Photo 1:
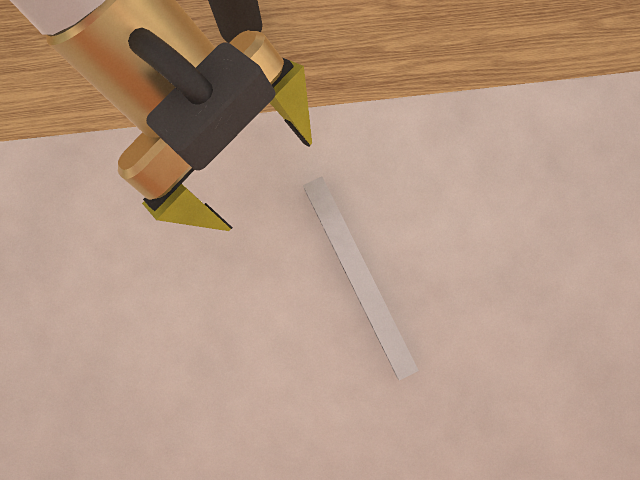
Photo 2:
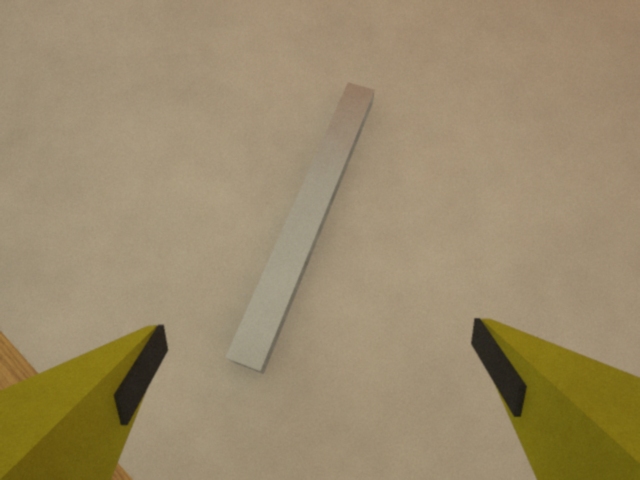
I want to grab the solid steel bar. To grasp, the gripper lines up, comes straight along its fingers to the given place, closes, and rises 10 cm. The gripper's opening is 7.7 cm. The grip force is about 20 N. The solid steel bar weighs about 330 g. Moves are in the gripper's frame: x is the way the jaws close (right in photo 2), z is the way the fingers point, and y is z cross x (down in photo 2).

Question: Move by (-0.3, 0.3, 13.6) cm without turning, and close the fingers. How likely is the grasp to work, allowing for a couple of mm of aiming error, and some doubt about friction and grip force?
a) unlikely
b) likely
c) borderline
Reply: c
